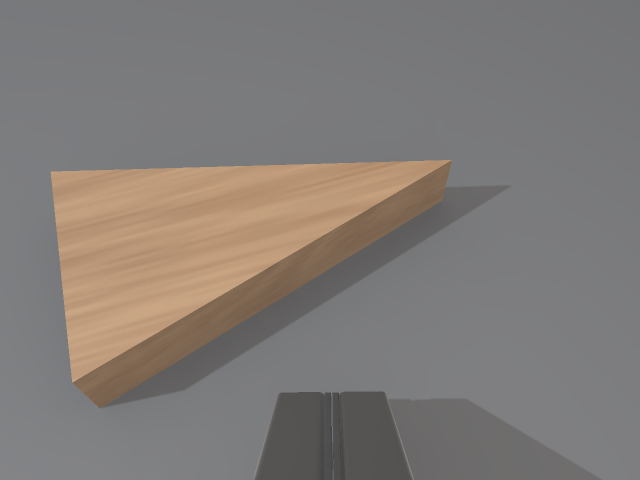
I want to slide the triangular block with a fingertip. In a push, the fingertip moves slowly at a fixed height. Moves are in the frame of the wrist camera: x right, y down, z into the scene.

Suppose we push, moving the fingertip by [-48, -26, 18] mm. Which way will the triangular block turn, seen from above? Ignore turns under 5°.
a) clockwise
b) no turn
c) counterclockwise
a
